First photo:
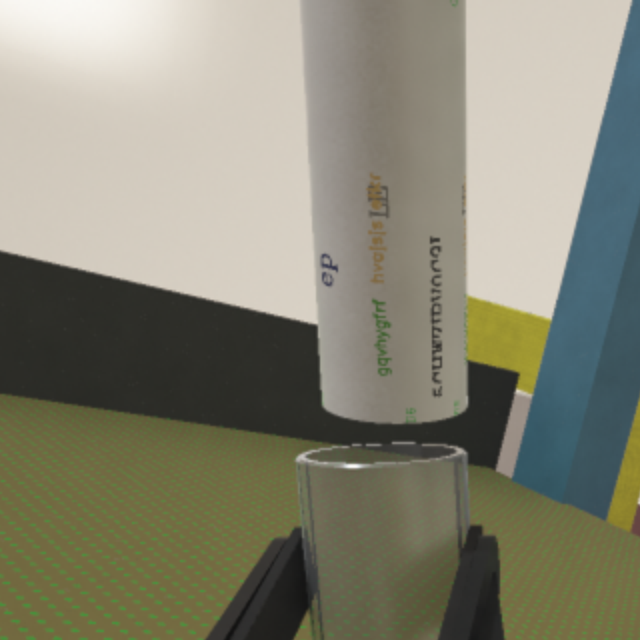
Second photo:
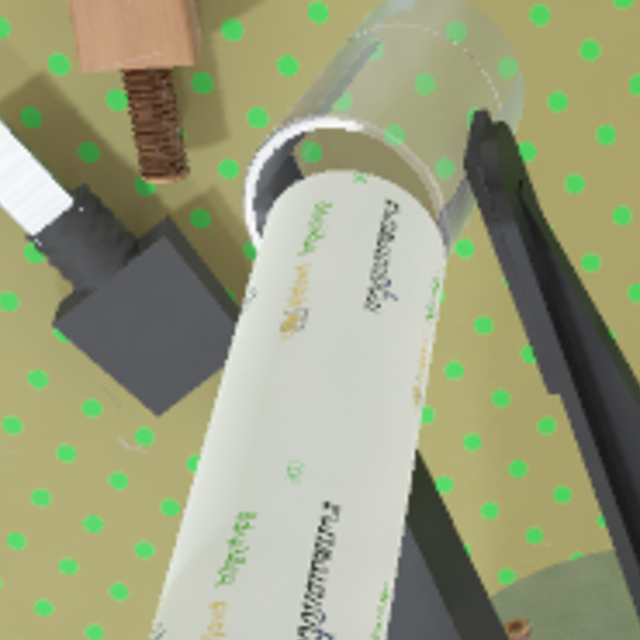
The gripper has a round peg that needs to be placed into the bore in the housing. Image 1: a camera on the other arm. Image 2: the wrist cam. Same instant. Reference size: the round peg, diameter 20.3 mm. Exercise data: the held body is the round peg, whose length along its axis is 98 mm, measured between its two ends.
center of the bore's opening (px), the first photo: (382, 453)
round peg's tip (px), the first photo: (395, 403)
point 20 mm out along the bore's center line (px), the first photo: (372, 312)
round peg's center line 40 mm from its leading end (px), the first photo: (386, 100)
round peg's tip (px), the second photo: (355, 253)
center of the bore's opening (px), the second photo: (345, 221)
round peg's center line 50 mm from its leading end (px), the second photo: (293, 535)
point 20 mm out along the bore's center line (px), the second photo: (299, 291)
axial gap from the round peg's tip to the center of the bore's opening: 7.3 mm
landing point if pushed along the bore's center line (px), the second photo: (370, 228)
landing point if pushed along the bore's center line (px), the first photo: (399, 454)
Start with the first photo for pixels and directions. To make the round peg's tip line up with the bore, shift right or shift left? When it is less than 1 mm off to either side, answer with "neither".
left
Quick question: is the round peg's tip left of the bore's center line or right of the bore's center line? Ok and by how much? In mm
right, 2.4 mm
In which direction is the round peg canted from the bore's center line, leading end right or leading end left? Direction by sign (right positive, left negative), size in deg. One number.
-2
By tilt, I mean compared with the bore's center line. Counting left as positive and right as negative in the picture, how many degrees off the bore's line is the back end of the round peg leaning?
-2°
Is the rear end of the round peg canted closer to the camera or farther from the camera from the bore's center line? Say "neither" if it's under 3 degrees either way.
closer
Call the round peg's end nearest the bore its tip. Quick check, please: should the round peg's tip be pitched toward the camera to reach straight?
Yes
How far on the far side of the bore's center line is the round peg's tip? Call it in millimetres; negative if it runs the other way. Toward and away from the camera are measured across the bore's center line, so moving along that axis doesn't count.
-1.8
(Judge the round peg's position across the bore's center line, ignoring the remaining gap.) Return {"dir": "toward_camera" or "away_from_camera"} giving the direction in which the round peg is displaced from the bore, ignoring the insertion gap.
{"dir": "toward_camera"}
